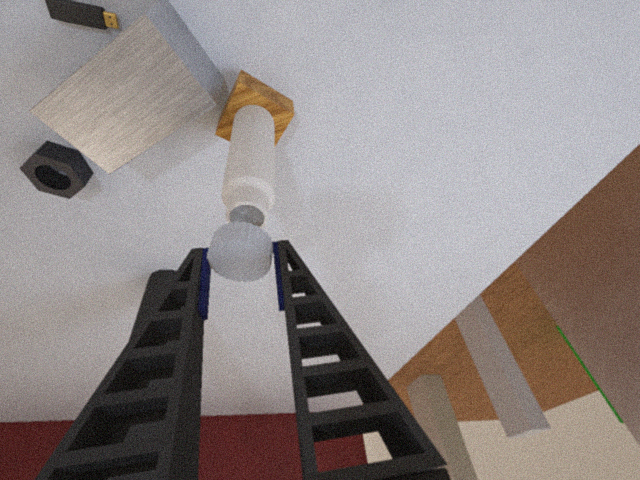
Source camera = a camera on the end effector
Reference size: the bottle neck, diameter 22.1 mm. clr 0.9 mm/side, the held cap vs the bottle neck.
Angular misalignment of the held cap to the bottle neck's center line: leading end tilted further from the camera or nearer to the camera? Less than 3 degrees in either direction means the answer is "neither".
neither

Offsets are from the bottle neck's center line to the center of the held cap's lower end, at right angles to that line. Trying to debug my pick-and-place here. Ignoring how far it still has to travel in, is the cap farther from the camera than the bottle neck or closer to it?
Closer

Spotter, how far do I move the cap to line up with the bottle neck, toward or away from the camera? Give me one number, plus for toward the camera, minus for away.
-4.4 mm

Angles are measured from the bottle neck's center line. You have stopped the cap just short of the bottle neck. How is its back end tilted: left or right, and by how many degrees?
Left, 6°

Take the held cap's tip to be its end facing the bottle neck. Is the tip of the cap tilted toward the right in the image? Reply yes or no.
yes
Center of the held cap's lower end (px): (243, 244)
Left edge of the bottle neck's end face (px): (226, 216)
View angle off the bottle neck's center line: 43 degrees
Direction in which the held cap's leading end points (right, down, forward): [0.02, -0.71, 0.71]

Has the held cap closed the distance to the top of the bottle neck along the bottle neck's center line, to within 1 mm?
No
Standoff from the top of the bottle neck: 22.5 mm
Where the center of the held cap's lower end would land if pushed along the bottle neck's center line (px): (246, 211)
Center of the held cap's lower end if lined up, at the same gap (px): (244, 250)
